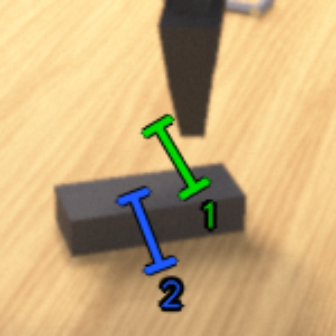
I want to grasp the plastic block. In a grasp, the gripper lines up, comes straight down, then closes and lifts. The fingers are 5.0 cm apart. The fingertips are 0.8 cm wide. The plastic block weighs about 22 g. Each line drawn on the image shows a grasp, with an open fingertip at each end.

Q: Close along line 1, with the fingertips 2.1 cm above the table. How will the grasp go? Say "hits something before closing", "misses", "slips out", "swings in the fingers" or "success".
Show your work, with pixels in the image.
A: Open fingertips: (157, 126) and (194, 188)
Way in: clear.
Between the pads: nothing. They close 0.7 cm short of it.
Answer: misses
